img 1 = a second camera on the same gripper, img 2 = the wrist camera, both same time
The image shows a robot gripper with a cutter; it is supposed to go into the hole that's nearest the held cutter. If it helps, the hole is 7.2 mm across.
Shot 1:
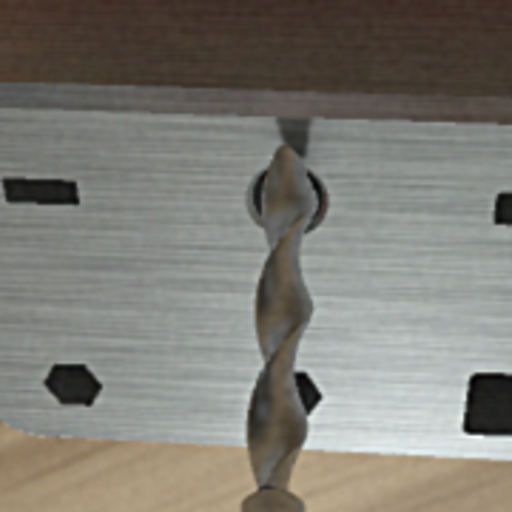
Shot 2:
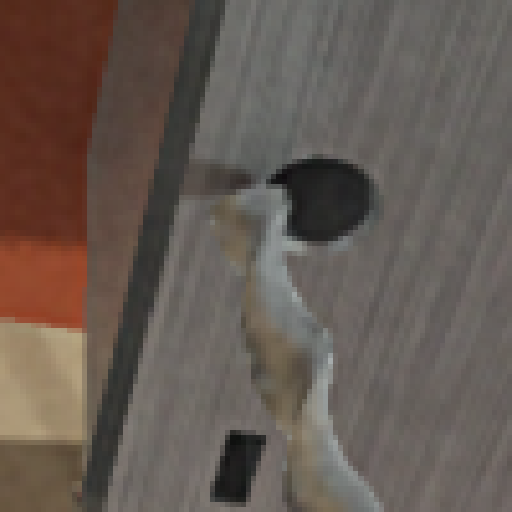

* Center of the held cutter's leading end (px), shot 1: (291, 166)
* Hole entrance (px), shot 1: (287, 200)
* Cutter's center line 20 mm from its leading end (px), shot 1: (283, 320)
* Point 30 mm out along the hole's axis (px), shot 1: (259, 398)
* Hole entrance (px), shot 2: (317, 207)
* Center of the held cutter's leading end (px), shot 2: (248, 204)
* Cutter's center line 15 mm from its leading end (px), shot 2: (294, 368)
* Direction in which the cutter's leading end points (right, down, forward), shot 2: [-0.22, -0.82, 0.53]
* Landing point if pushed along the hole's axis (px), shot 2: (248, 188)
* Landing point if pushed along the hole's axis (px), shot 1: (293, 157)

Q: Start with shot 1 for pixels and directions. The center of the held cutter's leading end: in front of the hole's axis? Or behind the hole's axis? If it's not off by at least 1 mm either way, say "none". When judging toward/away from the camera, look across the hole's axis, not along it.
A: In front

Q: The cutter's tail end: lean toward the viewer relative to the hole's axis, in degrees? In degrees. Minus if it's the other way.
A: -9

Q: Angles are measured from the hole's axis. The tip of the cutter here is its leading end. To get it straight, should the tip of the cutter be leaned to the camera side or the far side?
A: Lean it 9° to the far side.
